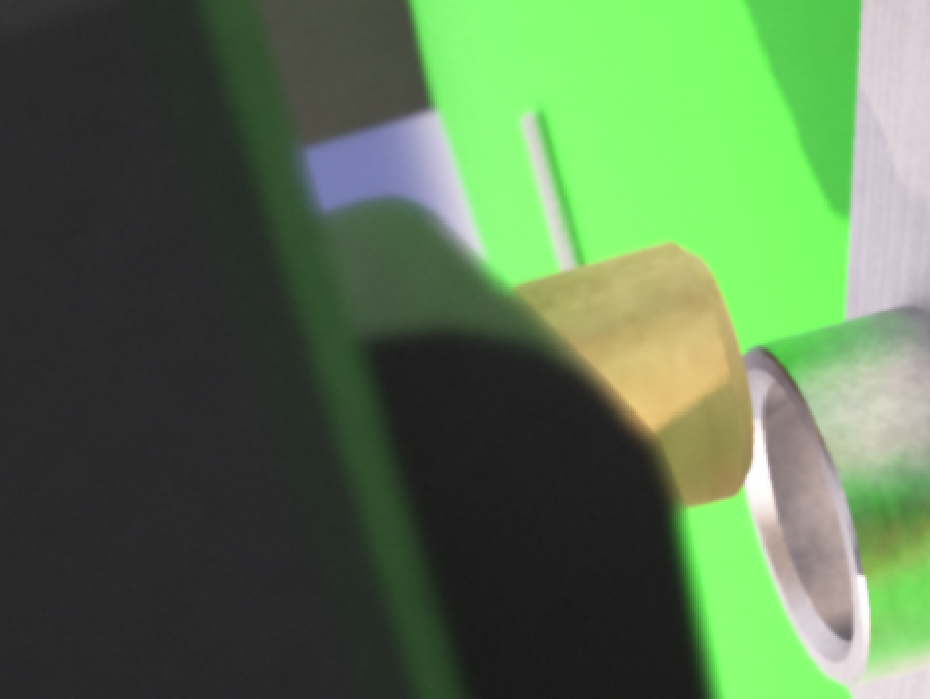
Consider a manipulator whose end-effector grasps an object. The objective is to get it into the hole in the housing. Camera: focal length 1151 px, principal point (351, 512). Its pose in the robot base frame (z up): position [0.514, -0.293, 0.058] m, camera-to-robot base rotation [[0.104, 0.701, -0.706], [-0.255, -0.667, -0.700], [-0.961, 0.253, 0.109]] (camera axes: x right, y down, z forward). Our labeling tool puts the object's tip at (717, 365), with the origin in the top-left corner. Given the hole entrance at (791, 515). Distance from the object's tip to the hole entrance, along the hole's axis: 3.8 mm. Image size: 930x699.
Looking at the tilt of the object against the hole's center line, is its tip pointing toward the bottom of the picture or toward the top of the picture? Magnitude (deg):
0°

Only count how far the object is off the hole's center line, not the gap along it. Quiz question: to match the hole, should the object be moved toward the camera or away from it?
Away from it

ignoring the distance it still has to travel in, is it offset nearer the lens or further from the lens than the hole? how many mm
nearer the lens, 1.3 mm

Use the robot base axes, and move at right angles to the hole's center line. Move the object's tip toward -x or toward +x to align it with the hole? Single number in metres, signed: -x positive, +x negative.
-0.0123

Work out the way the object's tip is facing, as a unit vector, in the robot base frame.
[0.01, 0.01, -1.00]

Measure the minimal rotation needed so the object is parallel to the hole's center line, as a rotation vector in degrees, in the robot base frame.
[-1, 1, 0]

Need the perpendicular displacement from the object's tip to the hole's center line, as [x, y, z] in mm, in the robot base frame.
[12.3, -13.5, 0.0]

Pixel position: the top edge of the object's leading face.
(687, 256)

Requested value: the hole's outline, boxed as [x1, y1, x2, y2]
[745, 386, 845, 645]

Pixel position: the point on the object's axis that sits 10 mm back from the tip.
(628, 389)

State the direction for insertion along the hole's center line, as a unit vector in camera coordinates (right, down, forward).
[0.96, -0.25, -0.11]

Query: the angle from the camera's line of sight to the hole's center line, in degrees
76°

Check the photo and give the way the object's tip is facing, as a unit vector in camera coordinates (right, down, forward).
[0.96, -0.25, -0.12]

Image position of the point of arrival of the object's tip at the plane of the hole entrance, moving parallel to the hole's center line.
(751, 356)

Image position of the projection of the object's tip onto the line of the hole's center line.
(757, 524)

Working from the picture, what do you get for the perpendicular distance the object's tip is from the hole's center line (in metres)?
0.0183 m
